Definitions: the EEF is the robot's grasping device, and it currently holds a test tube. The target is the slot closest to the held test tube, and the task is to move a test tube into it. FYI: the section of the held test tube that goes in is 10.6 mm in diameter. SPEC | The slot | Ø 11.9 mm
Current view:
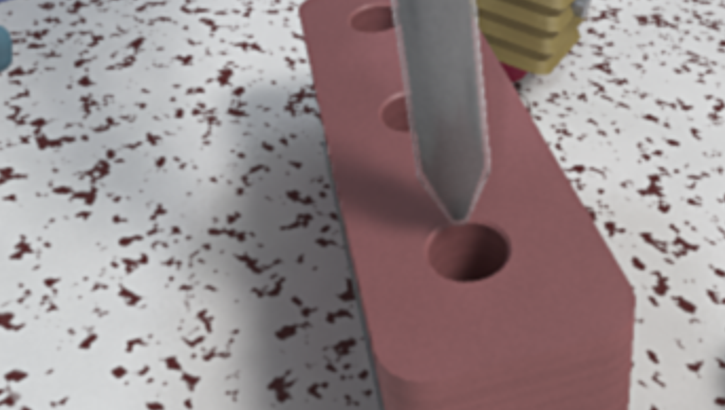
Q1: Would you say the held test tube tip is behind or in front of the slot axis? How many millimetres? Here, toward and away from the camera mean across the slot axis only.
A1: Behind, 4 mm
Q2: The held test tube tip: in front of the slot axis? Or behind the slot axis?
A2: Behind
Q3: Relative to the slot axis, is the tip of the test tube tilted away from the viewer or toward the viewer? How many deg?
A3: Toward, 3 degrees
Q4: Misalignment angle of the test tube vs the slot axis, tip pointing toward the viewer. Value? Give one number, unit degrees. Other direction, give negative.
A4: 3
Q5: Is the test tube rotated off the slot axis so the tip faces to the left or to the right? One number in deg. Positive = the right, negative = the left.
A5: 1
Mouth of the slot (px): (467, 248)
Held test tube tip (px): (459, 220)
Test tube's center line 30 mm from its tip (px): (438, 44)
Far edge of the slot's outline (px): (464, 220)
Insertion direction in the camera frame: [0.11, 0.82, 0.56]
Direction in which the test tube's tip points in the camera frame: [0.12, 0.85, 0.51]
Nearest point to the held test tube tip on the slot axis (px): (466, 238)
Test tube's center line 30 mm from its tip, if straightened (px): (442, 50)
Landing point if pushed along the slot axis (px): (460, 230)
